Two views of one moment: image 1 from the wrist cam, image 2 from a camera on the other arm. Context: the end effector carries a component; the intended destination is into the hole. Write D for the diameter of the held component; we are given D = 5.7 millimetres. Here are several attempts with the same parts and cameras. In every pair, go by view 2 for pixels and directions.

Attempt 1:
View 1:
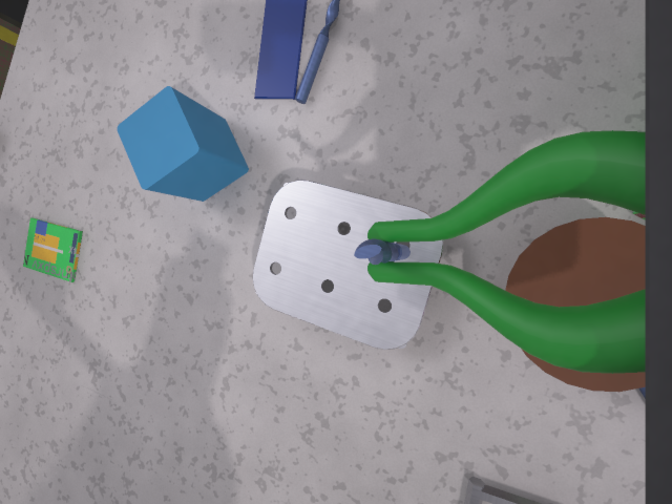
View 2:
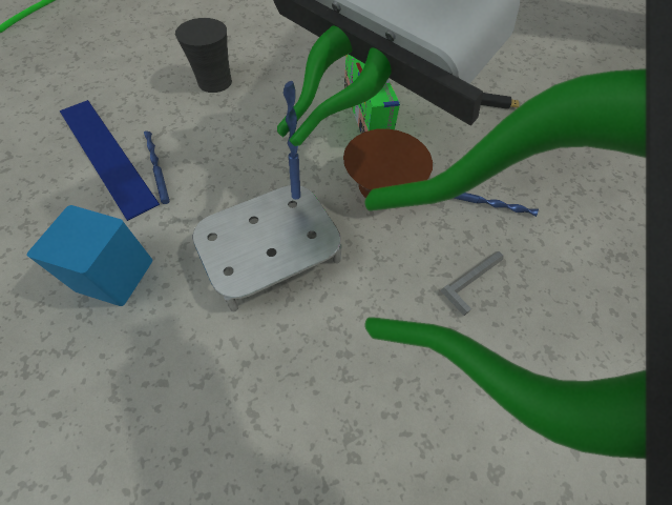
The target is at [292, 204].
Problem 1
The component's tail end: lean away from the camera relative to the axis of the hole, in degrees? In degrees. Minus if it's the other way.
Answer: +1

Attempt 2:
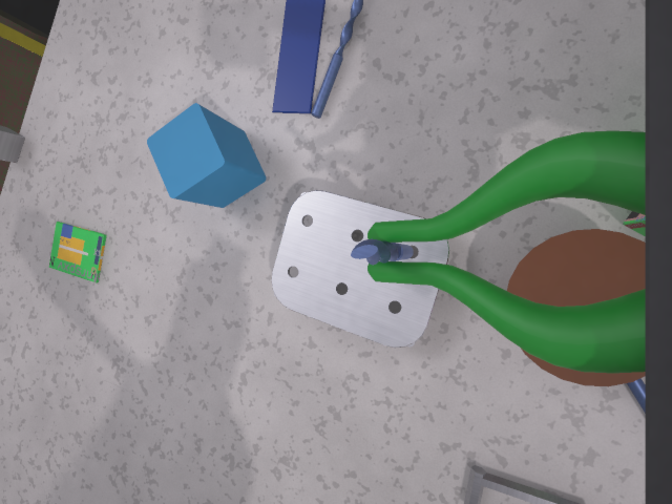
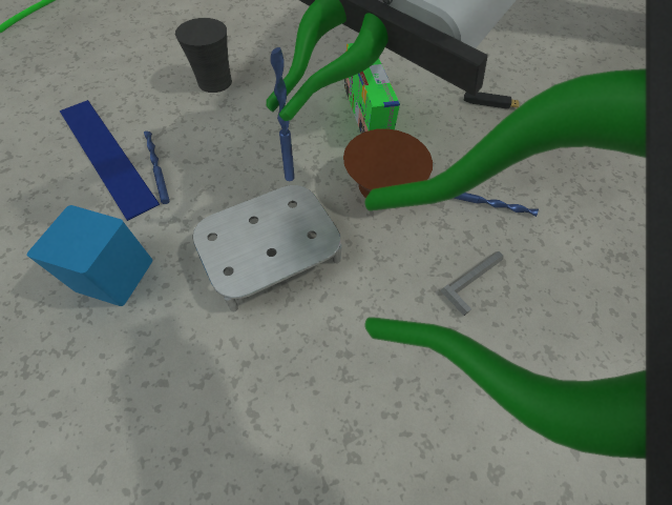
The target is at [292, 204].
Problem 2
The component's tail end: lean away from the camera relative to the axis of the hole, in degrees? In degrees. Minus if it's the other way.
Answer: 0

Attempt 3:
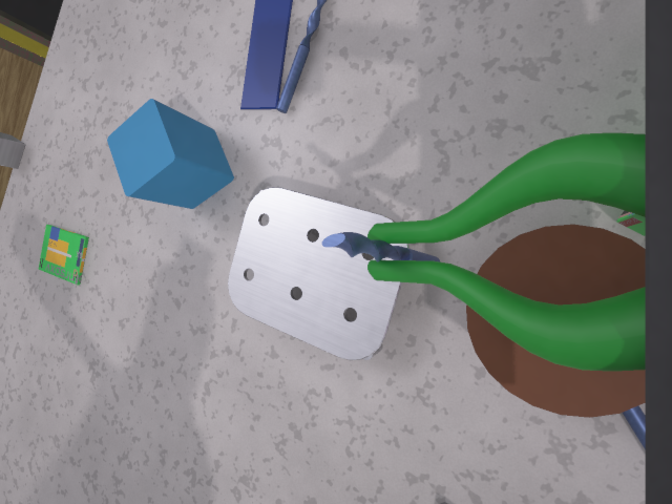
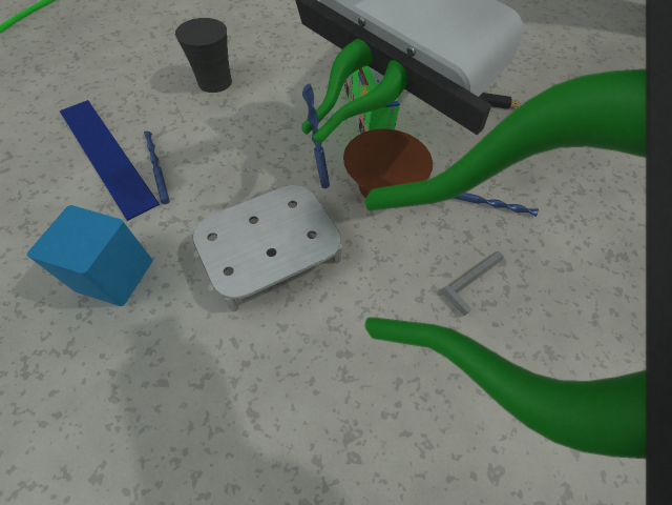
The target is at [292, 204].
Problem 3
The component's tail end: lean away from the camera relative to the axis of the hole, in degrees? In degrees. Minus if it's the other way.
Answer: -3

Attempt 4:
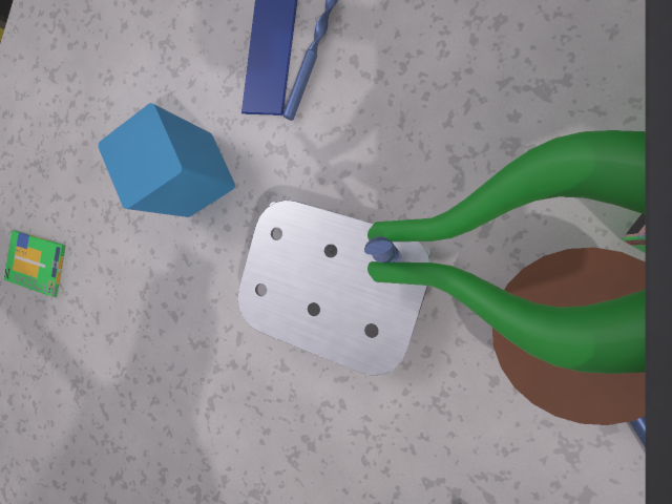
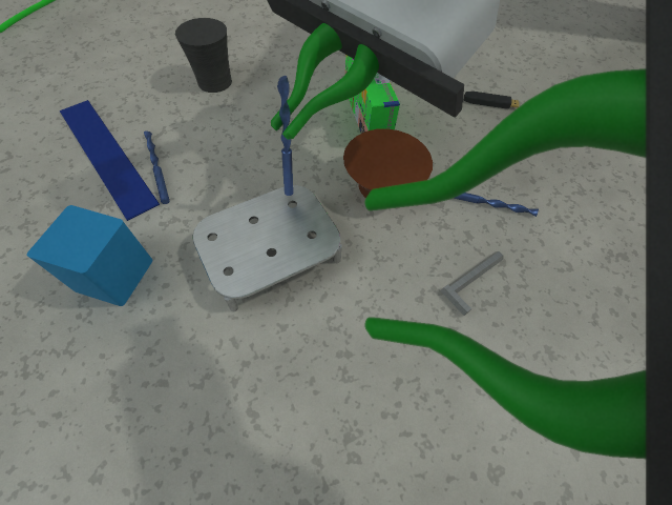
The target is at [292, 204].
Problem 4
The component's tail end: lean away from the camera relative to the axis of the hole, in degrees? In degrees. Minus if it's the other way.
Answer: +5

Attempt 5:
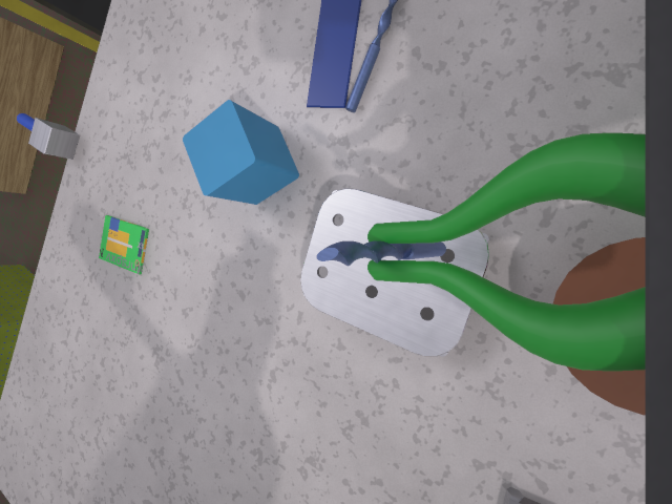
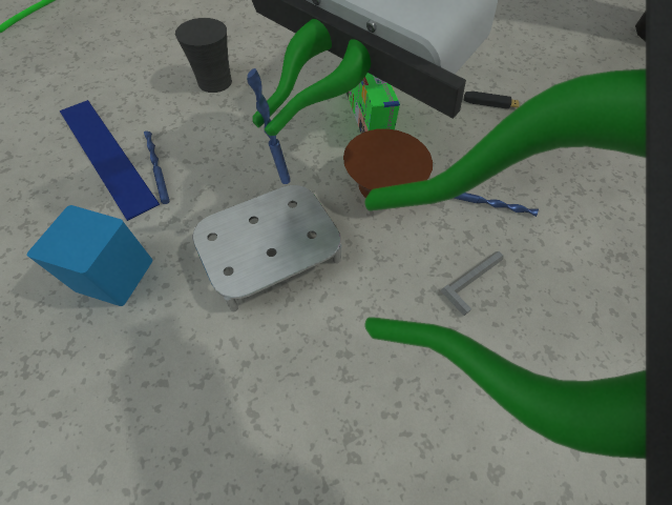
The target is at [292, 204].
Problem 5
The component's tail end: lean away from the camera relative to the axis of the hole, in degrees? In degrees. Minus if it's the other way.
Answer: -6

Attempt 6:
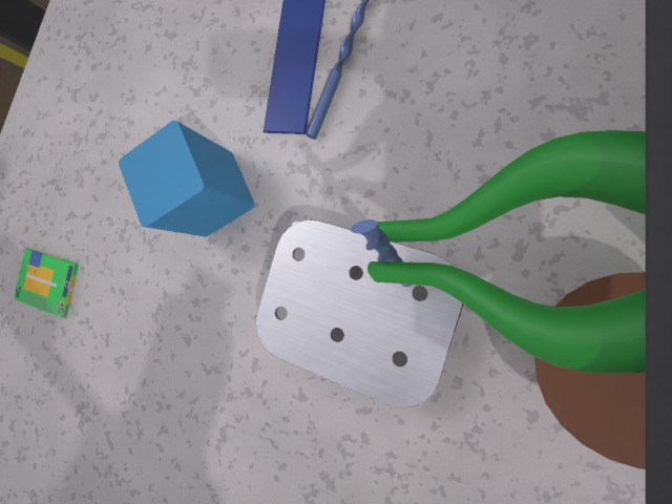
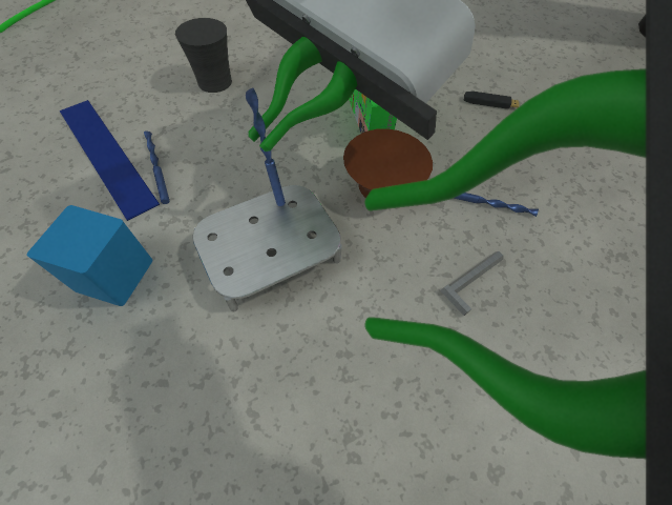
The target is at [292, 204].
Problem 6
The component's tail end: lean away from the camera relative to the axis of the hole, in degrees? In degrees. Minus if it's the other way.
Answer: +7
